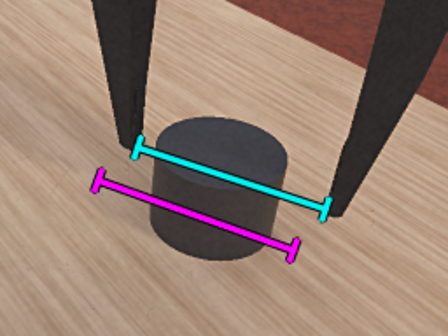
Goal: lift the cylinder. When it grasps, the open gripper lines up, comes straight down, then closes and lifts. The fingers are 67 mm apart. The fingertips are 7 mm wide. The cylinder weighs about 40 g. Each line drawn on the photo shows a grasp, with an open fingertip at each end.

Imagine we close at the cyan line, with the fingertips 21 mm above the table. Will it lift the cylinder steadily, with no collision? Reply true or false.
true
